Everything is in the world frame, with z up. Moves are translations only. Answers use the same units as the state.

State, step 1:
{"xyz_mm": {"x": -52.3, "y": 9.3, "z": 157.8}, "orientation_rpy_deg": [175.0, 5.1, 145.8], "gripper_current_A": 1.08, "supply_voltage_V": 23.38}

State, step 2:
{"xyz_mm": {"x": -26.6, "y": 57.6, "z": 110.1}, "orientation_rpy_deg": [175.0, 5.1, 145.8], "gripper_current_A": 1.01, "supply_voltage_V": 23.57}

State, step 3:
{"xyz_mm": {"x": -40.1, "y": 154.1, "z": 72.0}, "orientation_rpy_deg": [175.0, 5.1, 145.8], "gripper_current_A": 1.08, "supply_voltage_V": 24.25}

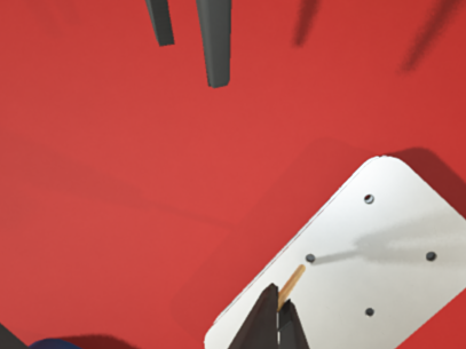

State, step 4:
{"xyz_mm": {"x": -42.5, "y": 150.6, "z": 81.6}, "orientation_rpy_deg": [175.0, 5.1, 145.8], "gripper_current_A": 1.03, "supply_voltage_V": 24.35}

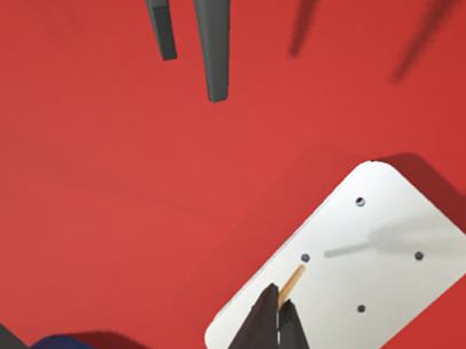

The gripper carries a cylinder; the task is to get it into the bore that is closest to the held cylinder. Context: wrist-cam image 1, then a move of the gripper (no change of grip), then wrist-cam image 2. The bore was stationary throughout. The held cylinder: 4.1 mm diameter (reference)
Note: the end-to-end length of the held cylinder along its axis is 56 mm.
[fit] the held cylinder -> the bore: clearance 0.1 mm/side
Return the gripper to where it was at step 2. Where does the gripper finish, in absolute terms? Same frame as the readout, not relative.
{"x": -26.6, "y": 57.6, "z": 110.1}
